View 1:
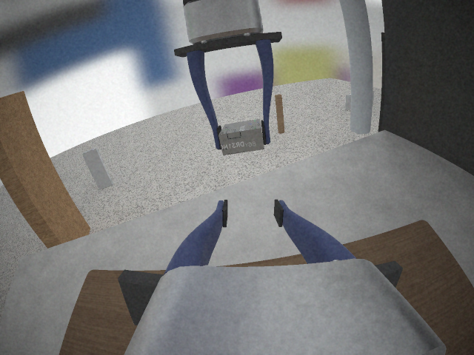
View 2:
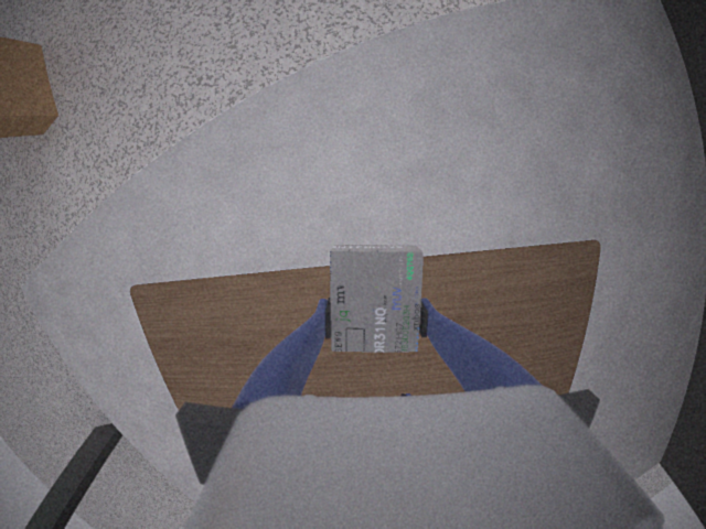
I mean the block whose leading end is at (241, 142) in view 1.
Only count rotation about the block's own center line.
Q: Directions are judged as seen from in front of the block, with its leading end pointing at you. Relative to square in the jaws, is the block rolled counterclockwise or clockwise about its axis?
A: counterclockwise
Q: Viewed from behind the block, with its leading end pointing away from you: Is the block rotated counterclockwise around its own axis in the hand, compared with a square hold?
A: no
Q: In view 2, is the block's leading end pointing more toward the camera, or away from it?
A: away
